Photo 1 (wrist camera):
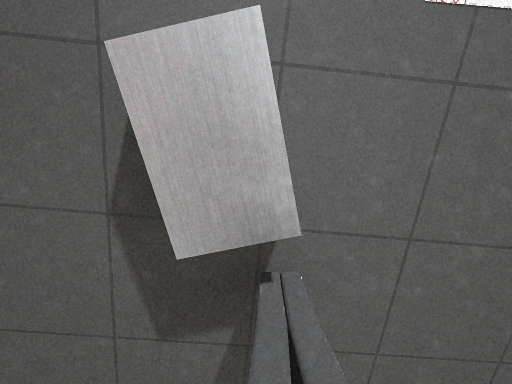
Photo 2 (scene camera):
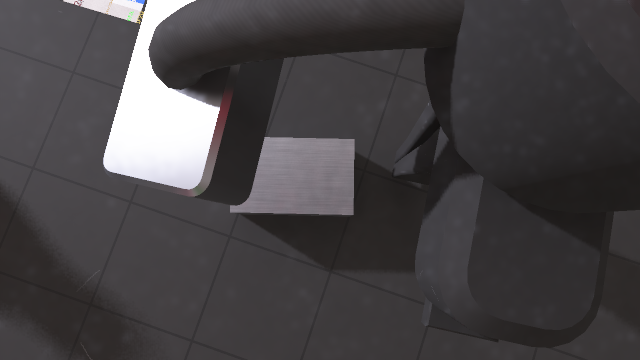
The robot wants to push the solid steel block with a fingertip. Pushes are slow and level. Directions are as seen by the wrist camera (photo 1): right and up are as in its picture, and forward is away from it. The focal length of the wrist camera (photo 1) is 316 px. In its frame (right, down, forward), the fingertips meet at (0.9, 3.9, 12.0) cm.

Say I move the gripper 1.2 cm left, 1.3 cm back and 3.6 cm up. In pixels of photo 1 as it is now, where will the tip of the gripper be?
(247, 200)

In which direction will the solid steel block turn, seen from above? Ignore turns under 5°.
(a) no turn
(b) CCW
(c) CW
a

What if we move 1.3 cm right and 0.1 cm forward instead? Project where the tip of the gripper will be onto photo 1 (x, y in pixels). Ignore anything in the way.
(311, 294)

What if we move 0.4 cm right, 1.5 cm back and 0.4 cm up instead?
(295, 298)
